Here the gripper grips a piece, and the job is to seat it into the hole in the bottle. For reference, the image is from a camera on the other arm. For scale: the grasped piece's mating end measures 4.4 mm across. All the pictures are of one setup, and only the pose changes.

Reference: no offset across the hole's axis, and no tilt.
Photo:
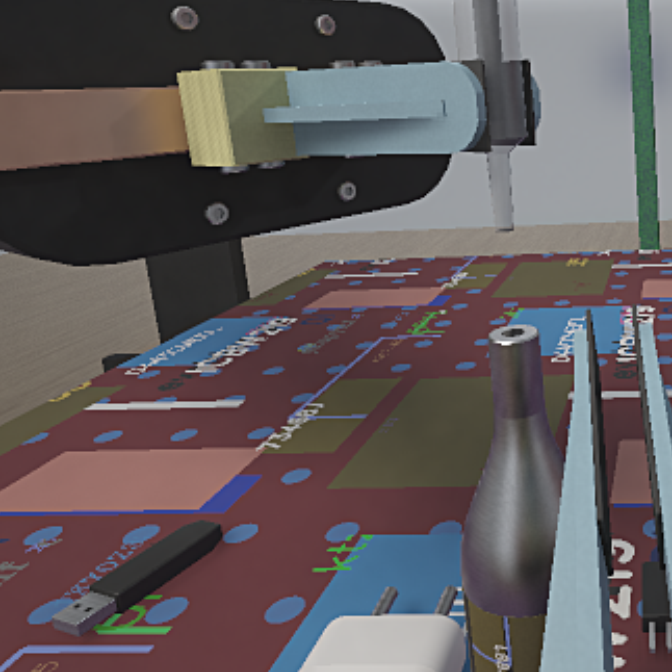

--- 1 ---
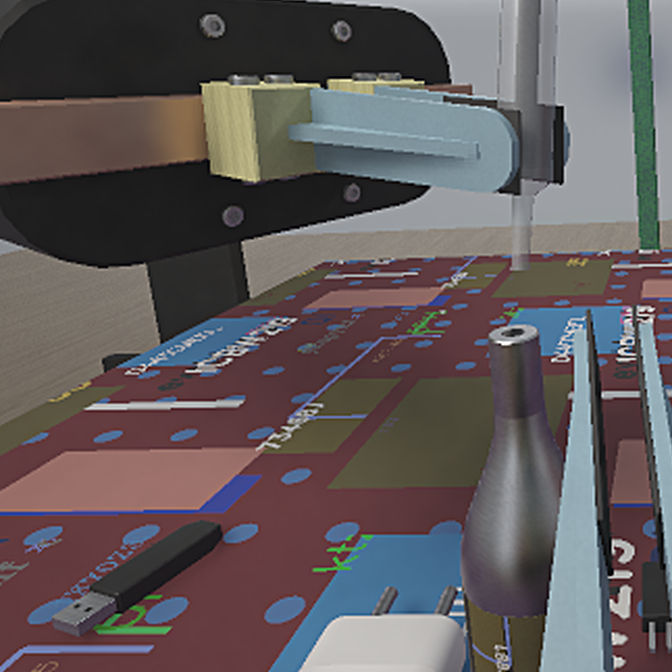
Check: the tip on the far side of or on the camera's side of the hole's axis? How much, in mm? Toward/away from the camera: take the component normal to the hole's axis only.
1.8 mm to the far side
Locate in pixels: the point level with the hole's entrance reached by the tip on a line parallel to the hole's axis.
(524, 328)

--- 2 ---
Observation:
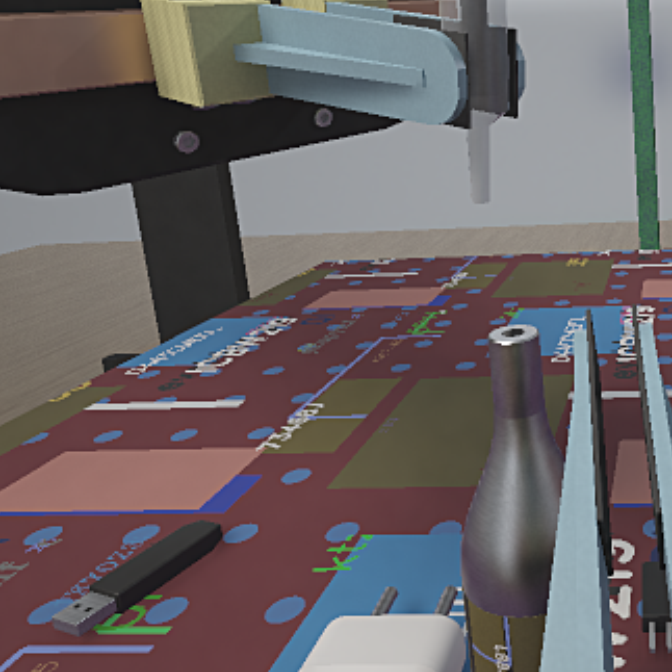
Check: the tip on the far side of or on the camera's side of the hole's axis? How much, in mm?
1.0 mm to the far side
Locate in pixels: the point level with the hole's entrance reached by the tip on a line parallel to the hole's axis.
(493, 333)

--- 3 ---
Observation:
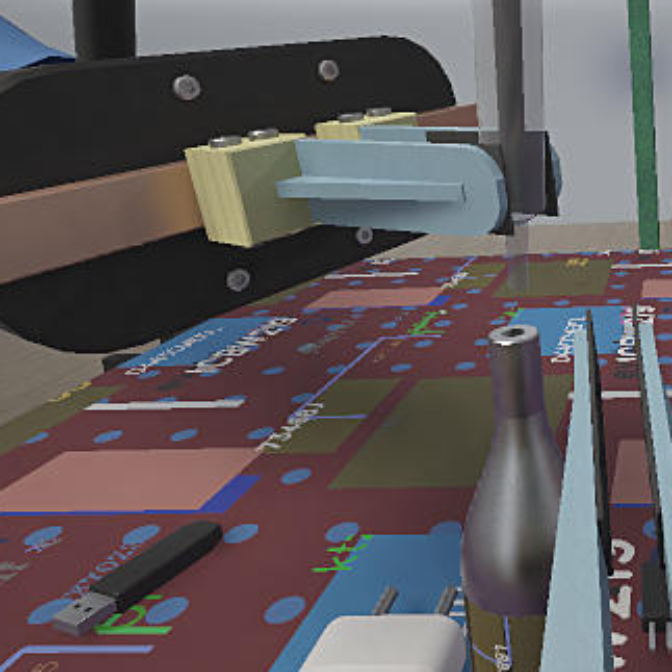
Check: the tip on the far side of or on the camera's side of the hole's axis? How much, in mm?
0.8 mm to the far side
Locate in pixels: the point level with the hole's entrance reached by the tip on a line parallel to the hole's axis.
(521, 330)

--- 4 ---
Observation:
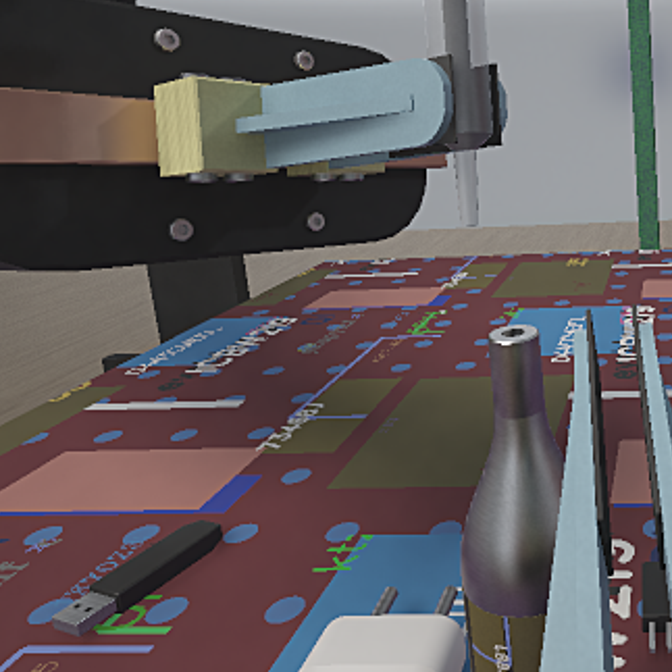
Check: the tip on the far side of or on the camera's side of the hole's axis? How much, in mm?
3.8 mm to the far side
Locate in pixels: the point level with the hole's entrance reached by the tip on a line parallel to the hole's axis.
(479, 330)

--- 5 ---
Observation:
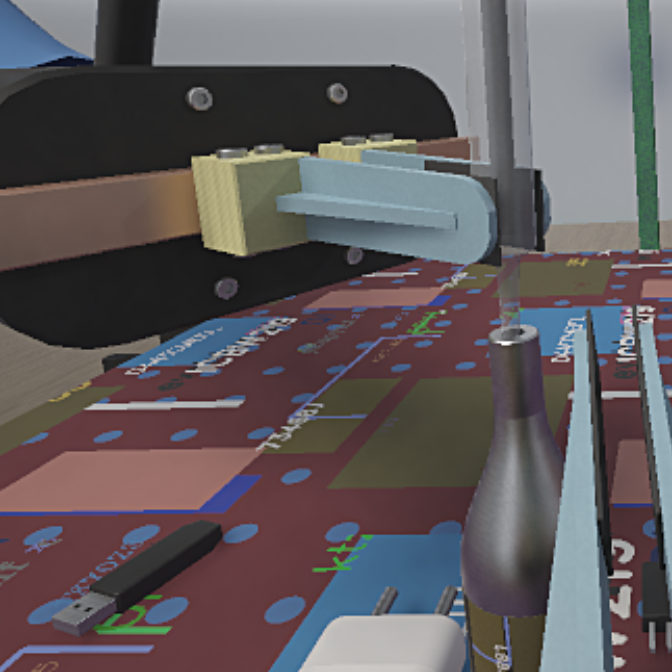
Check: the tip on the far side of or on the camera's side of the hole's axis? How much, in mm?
1.1 mm to the camera's side
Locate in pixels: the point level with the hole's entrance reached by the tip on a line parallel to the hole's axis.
(511, 334)

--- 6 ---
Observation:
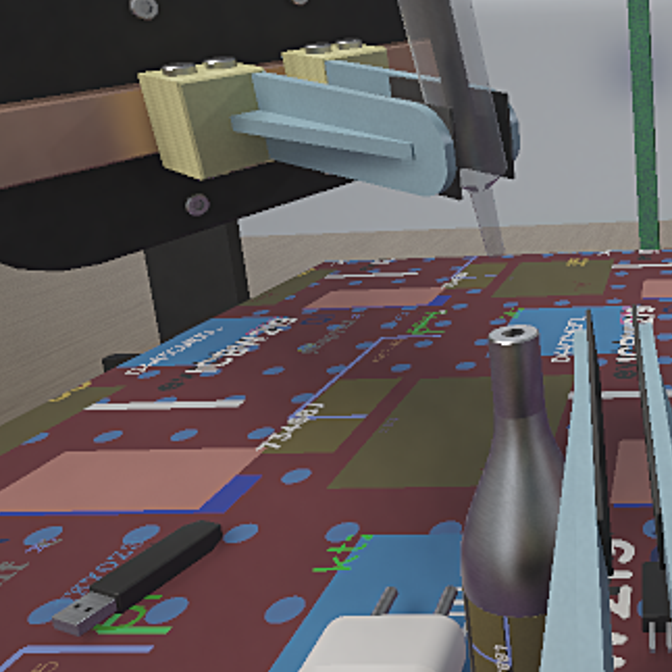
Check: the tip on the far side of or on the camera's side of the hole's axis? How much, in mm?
2.1 mm to the far side
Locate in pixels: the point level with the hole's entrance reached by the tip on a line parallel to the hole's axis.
(502, 330)

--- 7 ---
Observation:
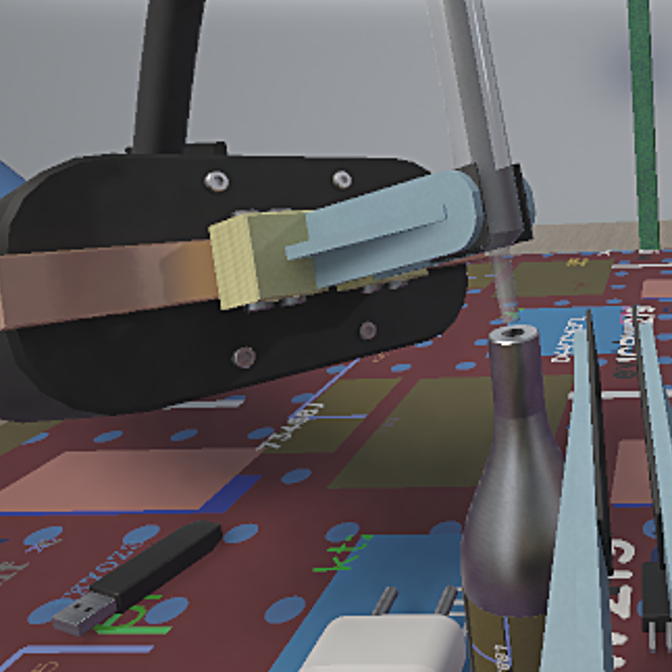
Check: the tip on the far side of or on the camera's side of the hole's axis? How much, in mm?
3.0 mm to the far side
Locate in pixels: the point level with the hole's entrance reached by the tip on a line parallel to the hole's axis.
(512, 327)
